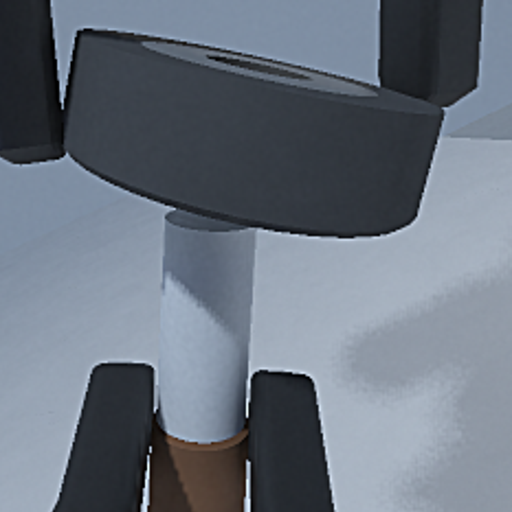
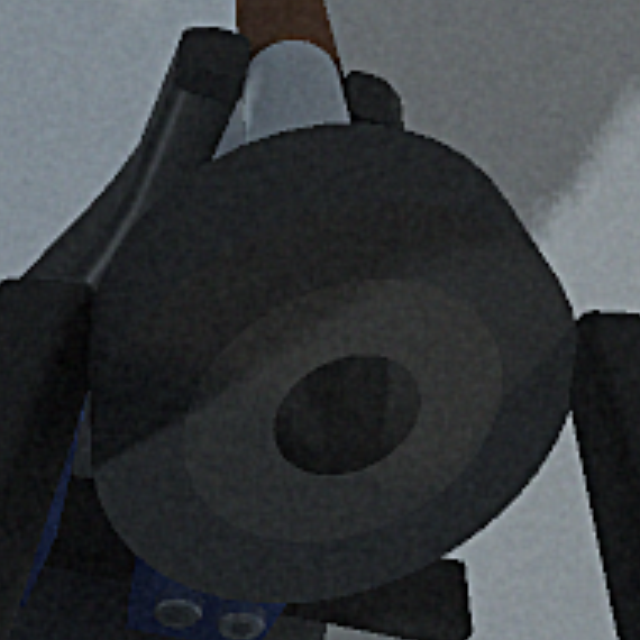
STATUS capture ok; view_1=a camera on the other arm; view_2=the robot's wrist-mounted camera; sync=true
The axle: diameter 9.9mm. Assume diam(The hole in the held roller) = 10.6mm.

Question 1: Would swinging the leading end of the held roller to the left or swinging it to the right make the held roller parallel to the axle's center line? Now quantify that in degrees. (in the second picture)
Right, 7°
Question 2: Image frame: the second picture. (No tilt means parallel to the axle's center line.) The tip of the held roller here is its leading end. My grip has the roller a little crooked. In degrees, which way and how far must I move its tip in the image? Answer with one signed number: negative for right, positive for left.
-7°
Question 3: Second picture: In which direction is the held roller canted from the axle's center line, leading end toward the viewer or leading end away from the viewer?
Toward
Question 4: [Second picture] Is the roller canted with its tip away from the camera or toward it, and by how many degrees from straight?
Tip toward the camera, 6°
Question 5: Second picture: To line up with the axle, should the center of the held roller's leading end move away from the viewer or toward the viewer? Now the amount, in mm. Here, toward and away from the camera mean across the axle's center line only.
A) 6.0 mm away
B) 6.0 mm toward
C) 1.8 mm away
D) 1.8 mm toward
B
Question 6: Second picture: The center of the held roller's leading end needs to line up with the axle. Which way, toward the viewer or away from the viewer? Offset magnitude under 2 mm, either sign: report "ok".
Toward
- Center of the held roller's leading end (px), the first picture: (234, 172)
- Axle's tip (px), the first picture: (210, 218)
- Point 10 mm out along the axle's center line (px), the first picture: (215, 126)
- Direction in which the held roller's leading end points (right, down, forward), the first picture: [-0.21, 0.97, 0.15]
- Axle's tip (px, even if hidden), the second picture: (308, 200)
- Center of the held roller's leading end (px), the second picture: (314, 311)
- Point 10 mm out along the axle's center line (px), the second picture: (318, 271)
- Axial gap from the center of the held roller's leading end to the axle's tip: 6.3 mm
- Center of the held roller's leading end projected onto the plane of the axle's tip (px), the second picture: (308, 264)
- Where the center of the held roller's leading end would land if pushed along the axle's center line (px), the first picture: (231, 234)
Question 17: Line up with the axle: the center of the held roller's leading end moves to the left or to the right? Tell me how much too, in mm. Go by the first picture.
Left, 2.2 mm
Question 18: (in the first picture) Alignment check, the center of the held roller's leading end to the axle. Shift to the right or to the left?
Left
